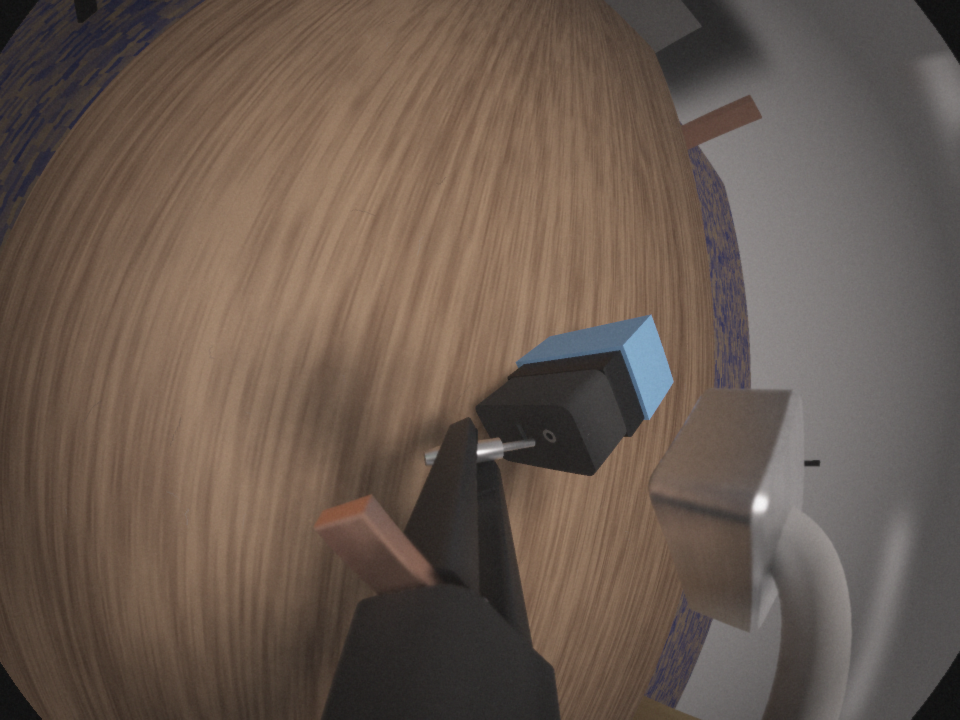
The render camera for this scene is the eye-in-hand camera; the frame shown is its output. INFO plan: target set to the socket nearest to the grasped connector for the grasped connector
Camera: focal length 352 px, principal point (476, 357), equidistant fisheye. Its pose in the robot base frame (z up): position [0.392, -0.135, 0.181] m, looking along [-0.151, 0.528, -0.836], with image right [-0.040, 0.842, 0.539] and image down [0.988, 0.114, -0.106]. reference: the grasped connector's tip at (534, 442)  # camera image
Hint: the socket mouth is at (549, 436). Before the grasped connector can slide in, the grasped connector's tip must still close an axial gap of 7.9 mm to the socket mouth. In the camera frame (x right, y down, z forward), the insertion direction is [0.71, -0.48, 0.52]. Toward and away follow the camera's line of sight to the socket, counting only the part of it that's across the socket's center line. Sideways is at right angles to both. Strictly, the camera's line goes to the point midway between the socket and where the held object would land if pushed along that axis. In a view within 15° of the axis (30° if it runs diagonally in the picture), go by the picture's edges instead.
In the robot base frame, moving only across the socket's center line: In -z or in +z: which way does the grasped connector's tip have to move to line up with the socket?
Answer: +z
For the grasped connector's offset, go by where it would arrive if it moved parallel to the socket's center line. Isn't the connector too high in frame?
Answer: Yes
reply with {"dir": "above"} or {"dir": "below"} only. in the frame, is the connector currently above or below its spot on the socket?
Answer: {"dir": "above"}
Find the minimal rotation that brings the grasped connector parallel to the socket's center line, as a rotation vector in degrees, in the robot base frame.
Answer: [-13, -9, 25]
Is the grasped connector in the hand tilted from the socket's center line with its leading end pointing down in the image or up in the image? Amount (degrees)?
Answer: Down, 30°
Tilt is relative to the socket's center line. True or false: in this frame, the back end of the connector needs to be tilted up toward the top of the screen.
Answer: False
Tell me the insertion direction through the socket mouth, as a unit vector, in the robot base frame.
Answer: [-0.58, 0.82, 0.00]
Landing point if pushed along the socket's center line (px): (544, 432)
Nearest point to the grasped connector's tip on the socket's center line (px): (539, 445)
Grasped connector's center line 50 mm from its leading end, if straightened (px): (458, 510)
